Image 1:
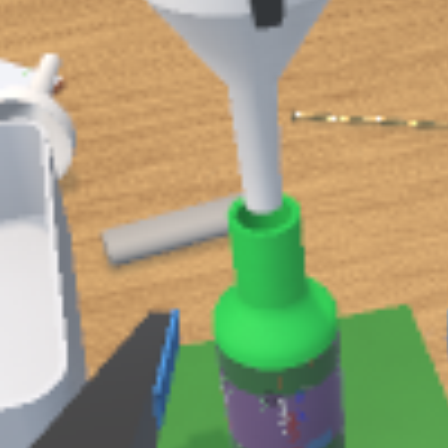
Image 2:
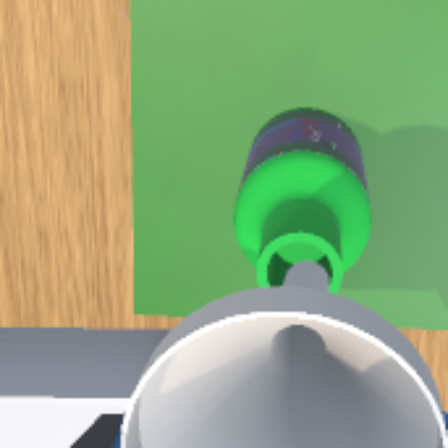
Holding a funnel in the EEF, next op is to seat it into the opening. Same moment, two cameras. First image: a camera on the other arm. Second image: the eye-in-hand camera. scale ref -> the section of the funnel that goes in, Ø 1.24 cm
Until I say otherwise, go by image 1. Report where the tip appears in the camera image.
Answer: [263, 202]
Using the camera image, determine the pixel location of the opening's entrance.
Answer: [263, 213]
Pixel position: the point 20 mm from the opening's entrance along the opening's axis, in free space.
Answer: [257, 152]
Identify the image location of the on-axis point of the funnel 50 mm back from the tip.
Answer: [247, 34]
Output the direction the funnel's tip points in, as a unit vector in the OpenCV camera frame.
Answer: [0.06, 0.85, 0.53]
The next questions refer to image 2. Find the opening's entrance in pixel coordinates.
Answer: [299, 273]
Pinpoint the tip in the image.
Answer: [306, 281]
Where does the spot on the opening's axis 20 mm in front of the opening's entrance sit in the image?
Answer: [297, 307]
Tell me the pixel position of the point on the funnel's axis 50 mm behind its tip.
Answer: [293, 382]
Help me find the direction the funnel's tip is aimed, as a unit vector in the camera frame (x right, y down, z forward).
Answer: [0.07, -0.33, 0.94]
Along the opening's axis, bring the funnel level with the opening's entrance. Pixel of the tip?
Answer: [307, 273]
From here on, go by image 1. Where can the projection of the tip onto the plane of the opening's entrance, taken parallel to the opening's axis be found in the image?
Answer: [265, 216]
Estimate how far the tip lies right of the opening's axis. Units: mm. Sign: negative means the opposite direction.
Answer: 0.3
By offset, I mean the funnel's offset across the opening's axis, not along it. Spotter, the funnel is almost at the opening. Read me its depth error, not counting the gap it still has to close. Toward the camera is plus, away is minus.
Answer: +1.8 mm
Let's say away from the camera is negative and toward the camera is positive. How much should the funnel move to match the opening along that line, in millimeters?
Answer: -1.8 mm
